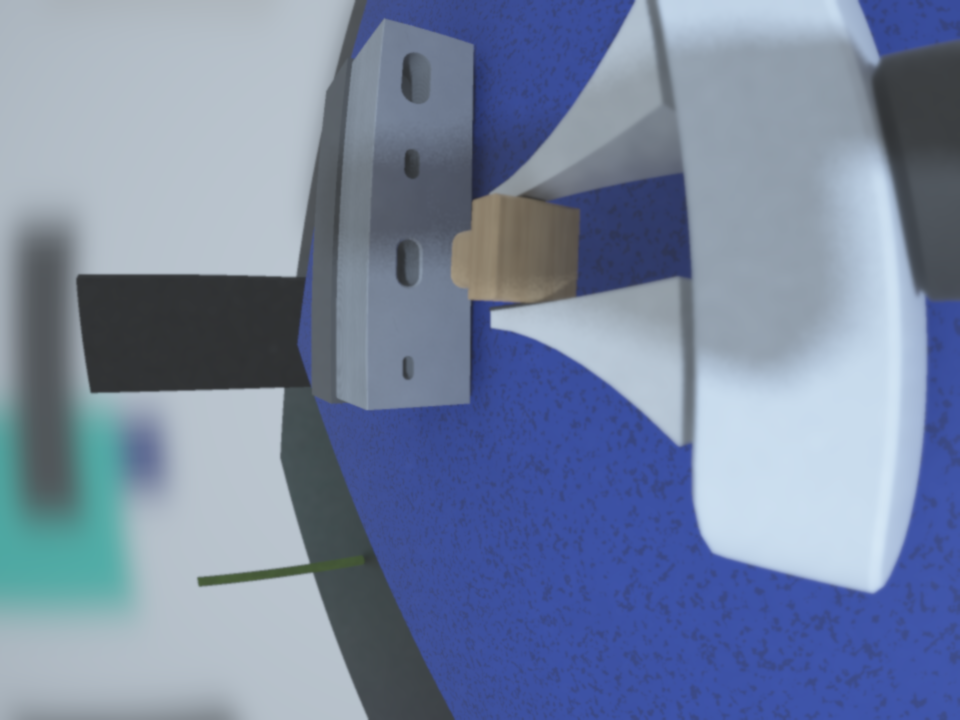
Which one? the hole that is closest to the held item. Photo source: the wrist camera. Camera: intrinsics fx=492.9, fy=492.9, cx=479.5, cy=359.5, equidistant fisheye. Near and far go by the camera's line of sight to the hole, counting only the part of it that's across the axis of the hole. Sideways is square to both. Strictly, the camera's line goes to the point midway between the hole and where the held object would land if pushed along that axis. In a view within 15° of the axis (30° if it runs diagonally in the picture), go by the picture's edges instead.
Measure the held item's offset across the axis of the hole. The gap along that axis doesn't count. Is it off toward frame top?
No
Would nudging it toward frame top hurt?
No
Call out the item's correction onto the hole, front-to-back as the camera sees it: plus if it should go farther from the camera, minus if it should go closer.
-0.8 mm
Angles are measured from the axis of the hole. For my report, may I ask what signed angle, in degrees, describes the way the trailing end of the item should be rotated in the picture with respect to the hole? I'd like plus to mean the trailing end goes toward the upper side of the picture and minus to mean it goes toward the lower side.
+3°
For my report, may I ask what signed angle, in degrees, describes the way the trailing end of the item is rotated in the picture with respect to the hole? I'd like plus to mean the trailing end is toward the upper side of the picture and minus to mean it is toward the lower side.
-3°
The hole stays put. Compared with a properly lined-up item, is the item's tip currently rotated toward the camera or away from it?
The tip is rotated 6° away from the camera.
